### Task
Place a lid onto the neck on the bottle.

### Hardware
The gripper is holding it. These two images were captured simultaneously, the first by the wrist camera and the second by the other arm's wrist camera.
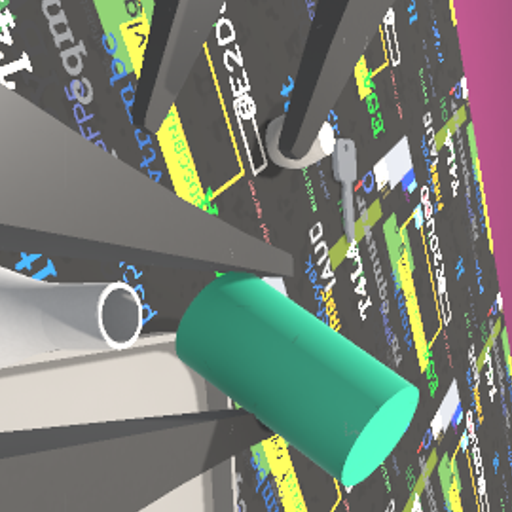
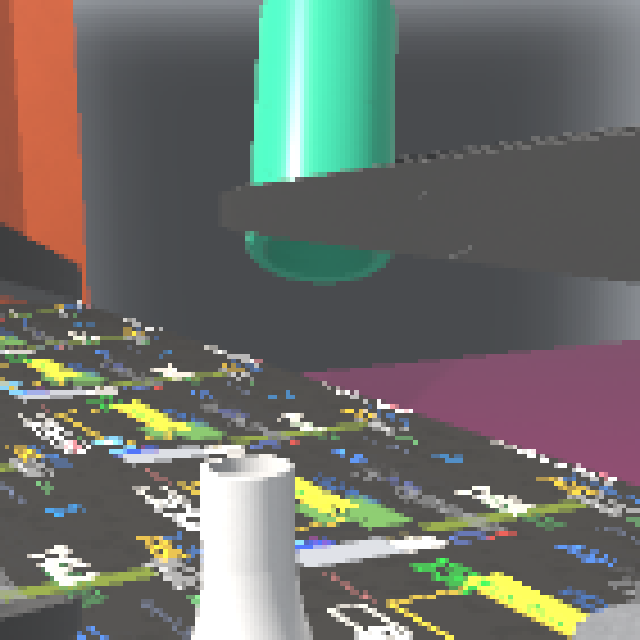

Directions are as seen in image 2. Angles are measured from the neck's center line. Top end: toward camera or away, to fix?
toward
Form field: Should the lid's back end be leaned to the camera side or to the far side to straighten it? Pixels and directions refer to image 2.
The back end should be leaned 32.0° to the camera side.
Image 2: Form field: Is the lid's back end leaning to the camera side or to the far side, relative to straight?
The back end leans 32.0° to the far side.
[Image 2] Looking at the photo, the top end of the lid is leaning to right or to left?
right
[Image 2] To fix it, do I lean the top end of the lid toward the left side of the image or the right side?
Left side
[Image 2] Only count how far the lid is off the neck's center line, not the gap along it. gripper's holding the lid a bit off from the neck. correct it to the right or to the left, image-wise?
to the left
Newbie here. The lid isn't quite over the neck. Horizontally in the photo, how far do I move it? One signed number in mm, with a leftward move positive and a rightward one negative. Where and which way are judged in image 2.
+8.7 mm
